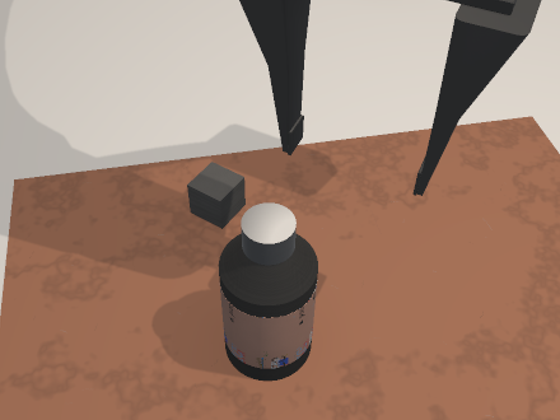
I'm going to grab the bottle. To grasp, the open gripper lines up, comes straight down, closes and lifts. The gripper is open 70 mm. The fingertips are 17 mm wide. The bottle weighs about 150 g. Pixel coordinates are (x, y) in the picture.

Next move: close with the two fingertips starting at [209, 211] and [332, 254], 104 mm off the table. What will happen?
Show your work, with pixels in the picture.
Way in: clear.
The fingers overlap it by 8 mm from their tips.
Width at the pads: 27 mm
Once gripped, the pads press on it head-on.
Weight: about 150 g
Center of mass: [268, 298], 1 mm horizontally from the middle of where it's gripped
The pads can hold that.
Answer: It's held firmly, and lifts cleanly.
